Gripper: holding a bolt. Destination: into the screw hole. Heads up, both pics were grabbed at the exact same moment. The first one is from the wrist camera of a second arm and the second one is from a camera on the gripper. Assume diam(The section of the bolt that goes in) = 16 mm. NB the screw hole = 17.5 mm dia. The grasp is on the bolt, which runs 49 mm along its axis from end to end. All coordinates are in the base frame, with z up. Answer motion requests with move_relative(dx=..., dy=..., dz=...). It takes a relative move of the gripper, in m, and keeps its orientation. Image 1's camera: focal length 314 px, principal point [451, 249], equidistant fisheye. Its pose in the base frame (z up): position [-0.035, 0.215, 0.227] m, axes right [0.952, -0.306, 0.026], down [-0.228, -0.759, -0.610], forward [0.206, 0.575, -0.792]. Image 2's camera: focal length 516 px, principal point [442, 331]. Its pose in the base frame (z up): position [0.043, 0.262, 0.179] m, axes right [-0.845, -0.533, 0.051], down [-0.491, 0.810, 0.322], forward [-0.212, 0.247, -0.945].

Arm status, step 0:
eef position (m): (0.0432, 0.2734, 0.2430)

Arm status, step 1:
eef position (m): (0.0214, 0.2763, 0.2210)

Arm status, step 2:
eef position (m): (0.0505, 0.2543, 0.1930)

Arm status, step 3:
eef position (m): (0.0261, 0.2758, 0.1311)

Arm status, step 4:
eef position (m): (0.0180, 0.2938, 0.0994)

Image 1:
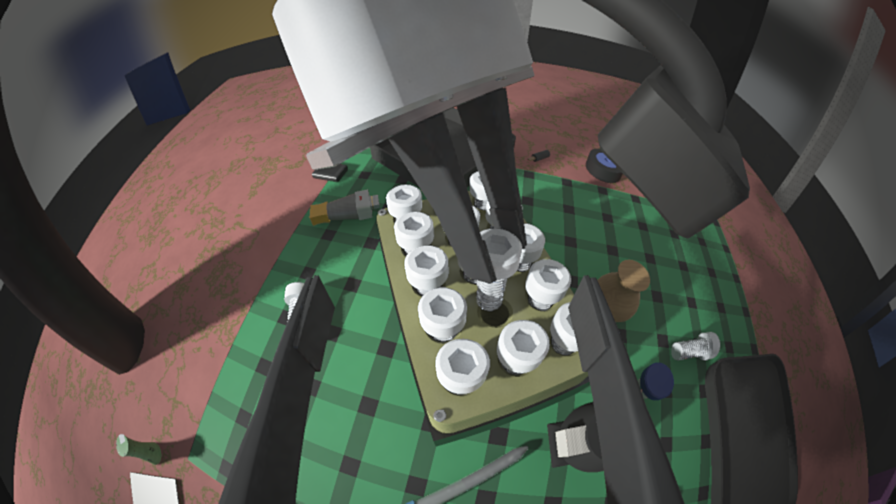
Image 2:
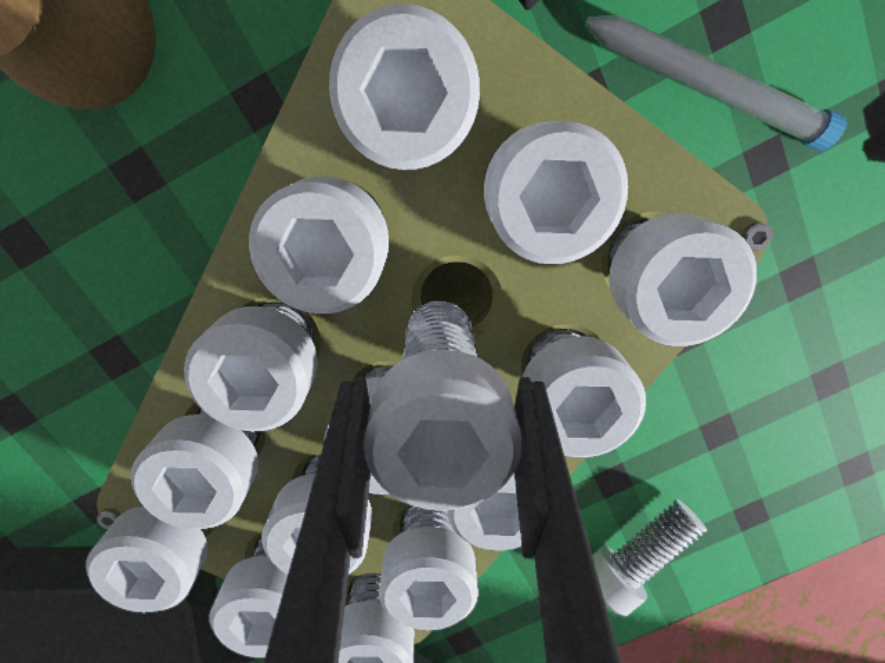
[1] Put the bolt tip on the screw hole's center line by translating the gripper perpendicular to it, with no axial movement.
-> move_relative(dx=0.0005, dy=-0.0086, dz=0.0007)
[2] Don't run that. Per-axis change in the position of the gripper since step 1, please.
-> (-0.0034, 0.0175, -0.1216)
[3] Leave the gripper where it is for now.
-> move_relative(dx=0.0000, dy=0.0000, dz=0.0000)
